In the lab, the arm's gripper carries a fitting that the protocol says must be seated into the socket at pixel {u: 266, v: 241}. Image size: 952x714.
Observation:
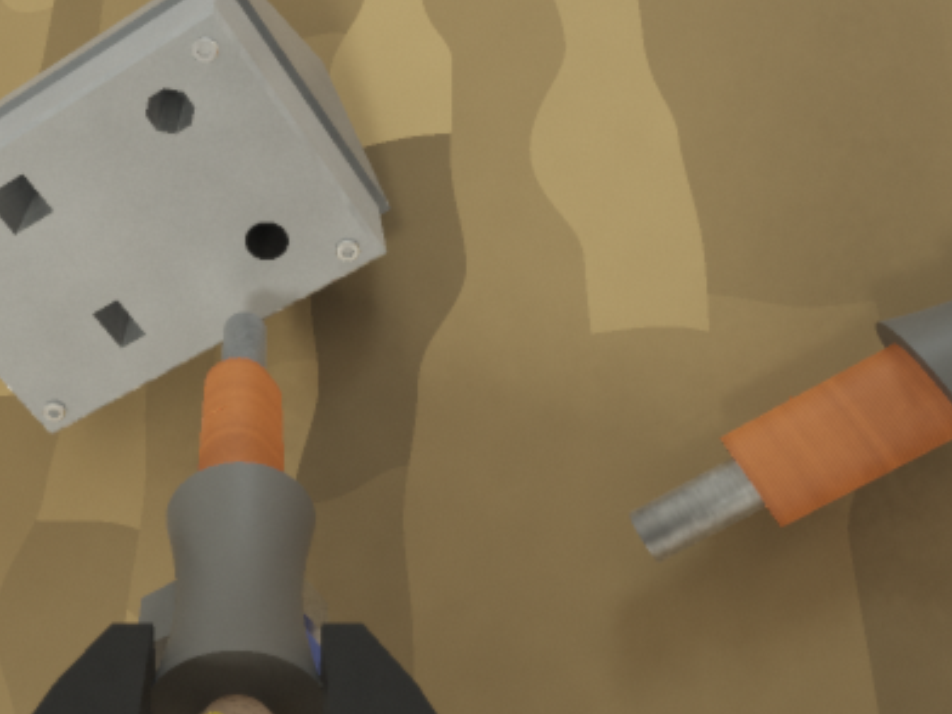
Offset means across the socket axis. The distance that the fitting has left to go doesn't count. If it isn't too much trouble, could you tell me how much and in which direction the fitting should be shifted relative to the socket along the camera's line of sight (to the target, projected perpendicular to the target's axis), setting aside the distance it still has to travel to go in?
12.2 mm toward the camera

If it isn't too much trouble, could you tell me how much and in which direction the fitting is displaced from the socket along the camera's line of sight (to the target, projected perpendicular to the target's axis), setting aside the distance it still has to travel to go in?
12.2 mm away from the camera

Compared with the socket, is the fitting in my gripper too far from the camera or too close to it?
It's too far from the camera.

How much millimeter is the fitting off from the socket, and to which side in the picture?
3.4 mm to the left

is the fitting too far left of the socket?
yes
